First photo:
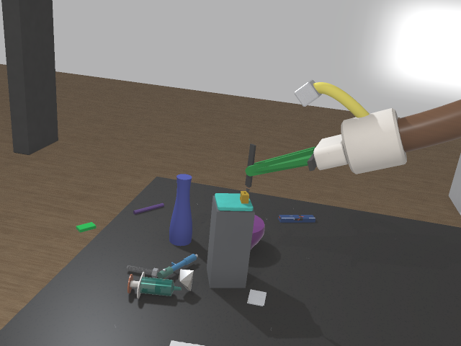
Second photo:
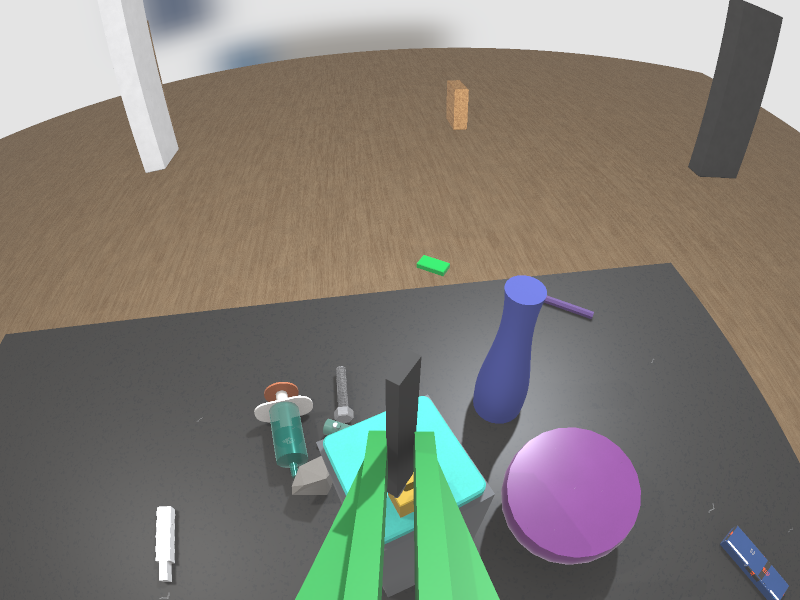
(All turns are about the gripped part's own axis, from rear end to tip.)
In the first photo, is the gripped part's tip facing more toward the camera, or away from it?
Away
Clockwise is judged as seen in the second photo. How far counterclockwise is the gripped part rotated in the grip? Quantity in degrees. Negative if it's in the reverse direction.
-30
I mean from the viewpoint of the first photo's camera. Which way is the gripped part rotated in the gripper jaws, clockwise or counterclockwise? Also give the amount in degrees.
30° clockwise
